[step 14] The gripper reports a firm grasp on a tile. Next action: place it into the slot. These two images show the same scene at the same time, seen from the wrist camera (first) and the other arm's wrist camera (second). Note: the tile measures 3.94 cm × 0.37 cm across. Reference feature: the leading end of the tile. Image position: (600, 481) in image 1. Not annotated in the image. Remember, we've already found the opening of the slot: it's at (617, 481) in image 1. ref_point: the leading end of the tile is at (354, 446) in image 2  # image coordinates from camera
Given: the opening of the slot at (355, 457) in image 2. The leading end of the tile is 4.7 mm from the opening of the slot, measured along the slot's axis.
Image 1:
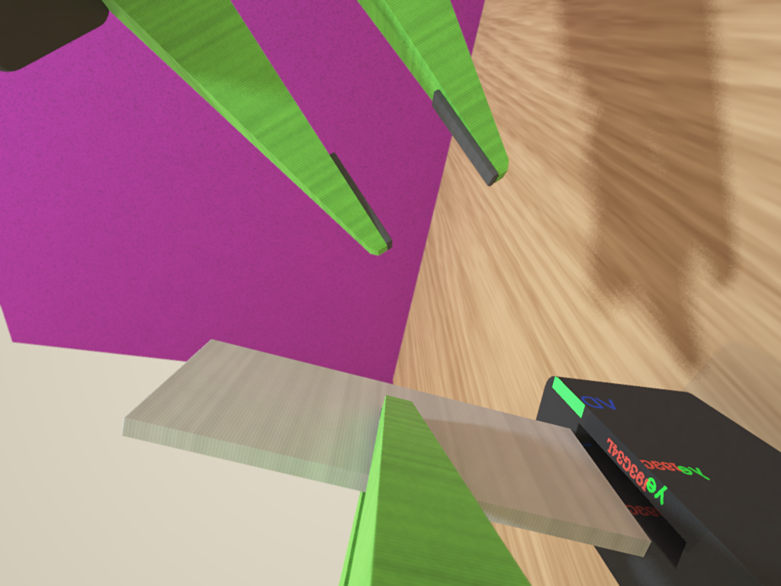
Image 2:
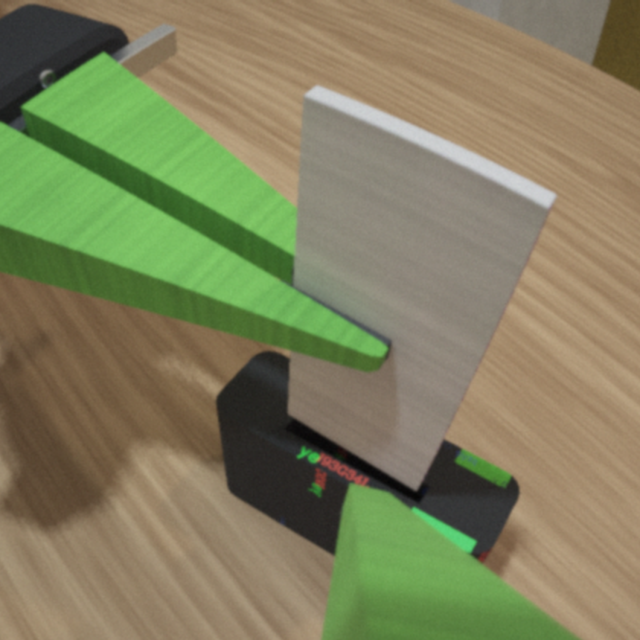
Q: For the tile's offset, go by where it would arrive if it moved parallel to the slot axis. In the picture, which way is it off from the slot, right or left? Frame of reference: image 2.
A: left

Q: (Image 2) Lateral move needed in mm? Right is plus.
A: 0.8 mm

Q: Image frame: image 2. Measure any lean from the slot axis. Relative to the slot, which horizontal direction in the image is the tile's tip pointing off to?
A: Left

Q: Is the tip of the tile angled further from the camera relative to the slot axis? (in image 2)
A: yes

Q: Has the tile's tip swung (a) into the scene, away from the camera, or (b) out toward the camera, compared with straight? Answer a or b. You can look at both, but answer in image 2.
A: a
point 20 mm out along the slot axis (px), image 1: (536, 474)
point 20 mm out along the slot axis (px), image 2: (363, 412)
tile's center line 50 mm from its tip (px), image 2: (381, 334)
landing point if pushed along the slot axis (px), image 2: (353, 456)
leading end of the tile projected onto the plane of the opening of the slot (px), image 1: (619, 483)
